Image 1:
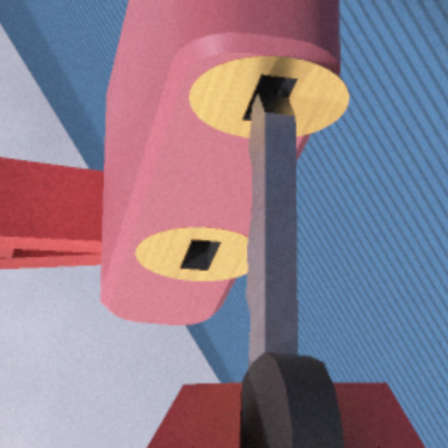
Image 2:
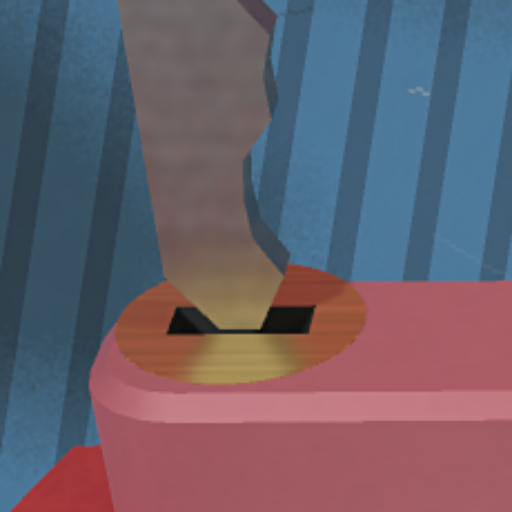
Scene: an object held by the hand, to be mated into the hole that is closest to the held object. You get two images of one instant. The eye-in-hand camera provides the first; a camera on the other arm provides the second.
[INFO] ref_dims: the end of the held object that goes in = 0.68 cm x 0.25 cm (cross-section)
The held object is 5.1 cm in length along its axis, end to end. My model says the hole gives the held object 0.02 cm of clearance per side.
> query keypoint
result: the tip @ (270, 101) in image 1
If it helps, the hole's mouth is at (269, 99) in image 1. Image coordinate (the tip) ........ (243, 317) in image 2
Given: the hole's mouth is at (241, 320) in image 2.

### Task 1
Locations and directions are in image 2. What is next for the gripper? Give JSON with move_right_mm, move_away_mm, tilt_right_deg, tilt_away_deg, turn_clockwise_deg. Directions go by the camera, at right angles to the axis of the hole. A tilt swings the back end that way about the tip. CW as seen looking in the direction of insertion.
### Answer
{"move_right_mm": -0.1, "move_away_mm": -0.1, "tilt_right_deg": 0, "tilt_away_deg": 0, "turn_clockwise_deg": 0}
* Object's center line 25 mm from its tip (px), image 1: (271, 397)
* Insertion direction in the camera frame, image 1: [-0.01, -0.96, 0.28]
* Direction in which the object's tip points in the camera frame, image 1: [-0.01, -0.96, 0.28]
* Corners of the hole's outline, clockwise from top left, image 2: (176, 307), (315, 306), (308, 334), (165, 335)
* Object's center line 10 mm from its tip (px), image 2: (217, 136)
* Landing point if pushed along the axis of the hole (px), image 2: (244, 319)
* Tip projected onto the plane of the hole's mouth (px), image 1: (270, 100)
